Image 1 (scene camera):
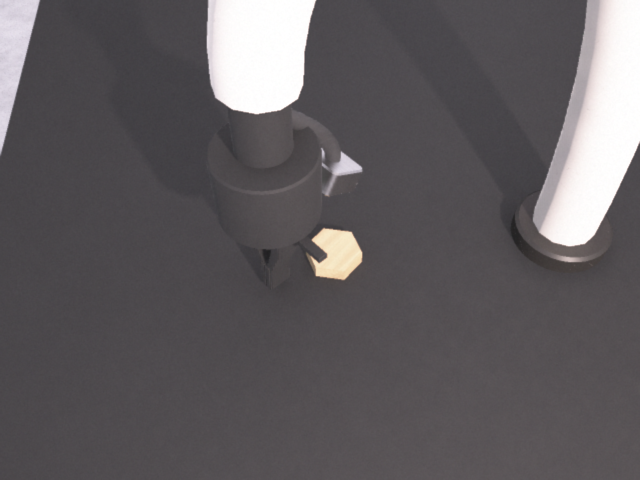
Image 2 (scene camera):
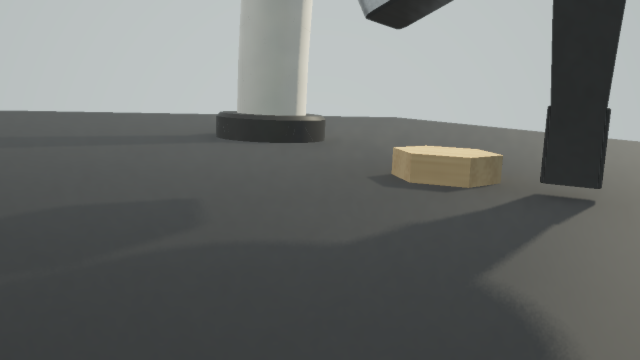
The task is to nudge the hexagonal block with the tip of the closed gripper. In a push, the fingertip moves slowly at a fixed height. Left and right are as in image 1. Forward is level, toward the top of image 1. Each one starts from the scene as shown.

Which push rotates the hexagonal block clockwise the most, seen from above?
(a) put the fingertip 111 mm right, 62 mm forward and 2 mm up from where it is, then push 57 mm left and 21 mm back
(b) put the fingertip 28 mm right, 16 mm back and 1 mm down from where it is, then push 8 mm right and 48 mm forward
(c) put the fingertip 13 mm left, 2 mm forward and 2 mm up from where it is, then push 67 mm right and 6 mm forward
(b)

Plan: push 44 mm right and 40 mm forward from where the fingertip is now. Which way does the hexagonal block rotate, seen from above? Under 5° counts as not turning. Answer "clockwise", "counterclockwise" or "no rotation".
clockwise

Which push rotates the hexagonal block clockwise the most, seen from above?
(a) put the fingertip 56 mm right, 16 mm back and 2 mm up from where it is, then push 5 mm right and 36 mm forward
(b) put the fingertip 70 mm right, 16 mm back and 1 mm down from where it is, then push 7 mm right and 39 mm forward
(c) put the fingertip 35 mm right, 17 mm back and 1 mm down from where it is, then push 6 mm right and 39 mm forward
(c)

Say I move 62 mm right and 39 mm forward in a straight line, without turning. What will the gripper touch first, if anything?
The hexagonal block

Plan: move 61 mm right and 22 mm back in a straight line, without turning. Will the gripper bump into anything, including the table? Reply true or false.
false

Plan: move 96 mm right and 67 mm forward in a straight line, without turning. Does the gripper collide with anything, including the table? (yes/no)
yes
